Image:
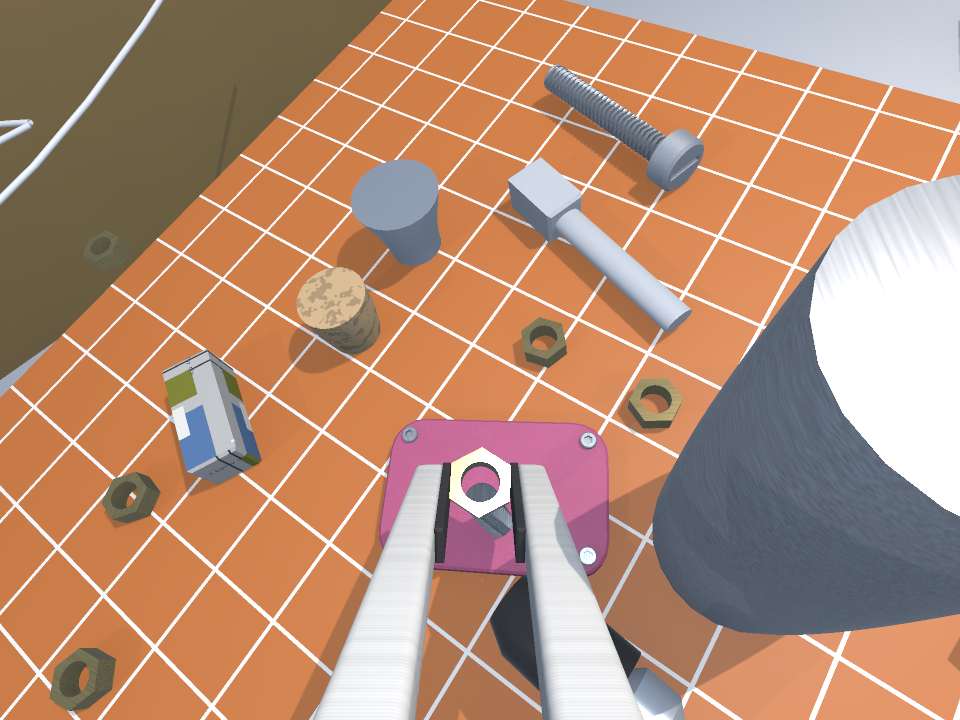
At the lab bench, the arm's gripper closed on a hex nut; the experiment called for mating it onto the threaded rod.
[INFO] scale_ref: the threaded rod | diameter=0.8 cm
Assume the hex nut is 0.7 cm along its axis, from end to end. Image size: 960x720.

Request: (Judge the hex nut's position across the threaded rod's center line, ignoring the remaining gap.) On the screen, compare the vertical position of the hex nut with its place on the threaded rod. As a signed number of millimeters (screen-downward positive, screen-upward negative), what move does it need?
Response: +2.8 mm
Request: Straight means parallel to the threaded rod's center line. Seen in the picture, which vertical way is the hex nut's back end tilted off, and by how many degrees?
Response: Down, 7°
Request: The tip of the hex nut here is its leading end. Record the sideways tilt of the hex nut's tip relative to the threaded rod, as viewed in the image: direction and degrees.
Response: Left, 9°
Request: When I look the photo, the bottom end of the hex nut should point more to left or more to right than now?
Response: right
